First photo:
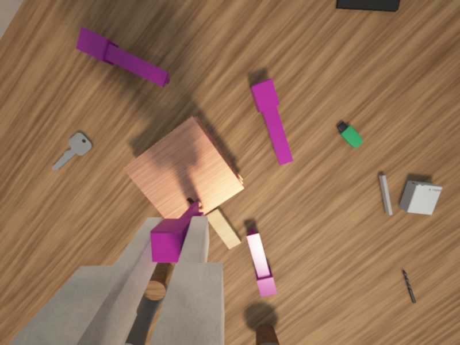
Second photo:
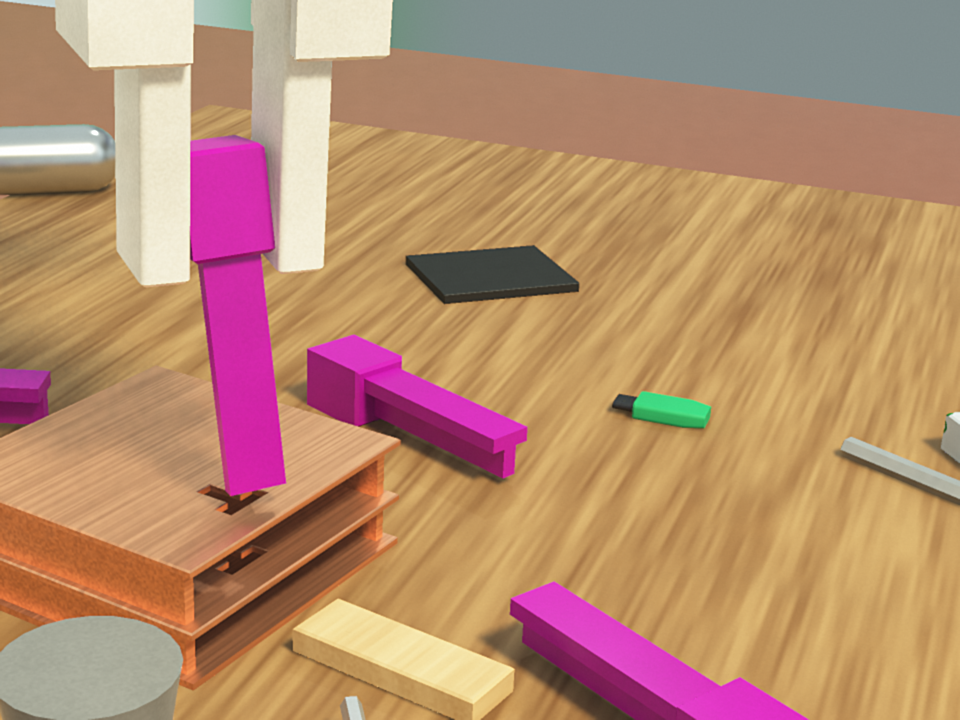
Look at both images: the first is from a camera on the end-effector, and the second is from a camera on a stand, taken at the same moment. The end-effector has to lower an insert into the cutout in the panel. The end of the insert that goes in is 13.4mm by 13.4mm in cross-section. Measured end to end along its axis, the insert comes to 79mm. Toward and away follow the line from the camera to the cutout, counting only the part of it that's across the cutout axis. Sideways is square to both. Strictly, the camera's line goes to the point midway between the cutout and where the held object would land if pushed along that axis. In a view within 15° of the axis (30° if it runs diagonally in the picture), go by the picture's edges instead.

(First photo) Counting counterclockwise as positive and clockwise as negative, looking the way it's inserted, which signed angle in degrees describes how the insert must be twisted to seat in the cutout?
34°

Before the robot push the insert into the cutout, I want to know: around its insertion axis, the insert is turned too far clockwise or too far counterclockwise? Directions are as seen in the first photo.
Too far clockwise

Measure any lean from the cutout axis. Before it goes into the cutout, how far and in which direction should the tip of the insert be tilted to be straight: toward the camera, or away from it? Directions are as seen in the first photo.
7° toward the camera

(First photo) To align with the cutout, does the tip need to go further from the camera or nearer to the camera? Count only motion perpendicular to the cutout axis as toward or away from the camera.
Nearer

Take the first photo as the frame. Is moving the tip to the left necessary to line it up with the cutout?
Yes

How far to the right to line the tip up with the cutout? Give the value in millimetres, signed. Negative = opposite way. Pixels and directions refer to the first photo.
-5.7

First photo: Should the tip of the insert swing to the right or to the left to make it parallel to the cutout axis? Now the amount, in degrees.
6° left

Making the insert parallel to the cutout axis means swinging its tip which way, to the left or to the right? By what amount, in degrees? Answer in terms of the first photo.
6° left
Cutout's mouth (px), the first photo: (192, 203)
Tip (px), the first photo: (196, 209)
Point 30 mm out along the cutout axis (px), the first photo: (186, 218)
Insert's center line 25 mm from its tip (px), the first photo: (190, 217)
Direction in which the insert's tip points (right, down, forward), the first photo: [0.07, -0.09, 0.99]
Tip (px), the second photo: (249, 481)
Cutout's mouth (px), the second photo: (226, 495)
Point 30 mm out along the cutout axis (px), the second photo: (224, 378)
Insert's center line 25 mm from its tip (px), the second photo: (237, 379)
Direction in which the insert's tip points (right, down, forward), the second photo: [0.07, 0.96, 0.28]
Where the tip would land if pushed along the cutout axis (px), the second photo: (250, 499)
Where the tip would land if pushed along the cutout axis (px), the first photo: (197, 207)

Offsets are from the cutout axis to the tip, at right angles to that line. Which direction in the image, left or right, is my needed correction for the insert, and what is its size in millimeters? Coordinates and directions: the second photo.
Left, 5.5 mm
